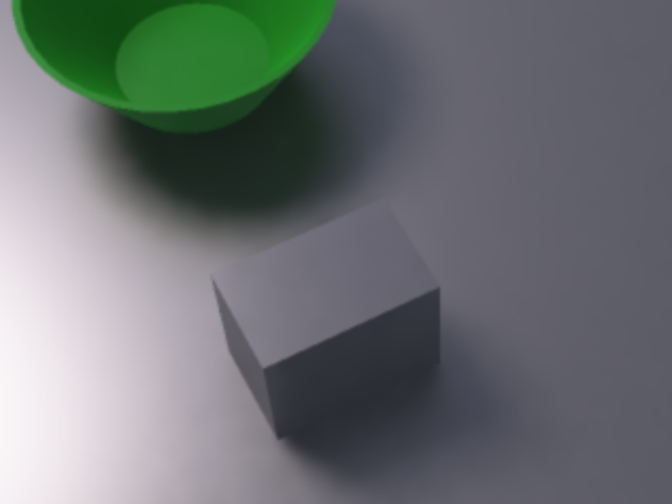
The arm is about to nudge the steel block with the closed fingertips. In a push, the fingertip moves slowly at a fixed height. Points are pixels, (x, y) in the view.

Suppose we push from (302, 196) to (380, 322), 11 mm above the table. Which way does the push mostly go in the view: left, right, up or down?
down

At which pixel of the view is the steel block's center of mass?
(330, 320)

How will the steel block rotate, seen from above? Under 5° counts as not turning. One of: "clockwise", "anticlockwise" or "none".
clockwise
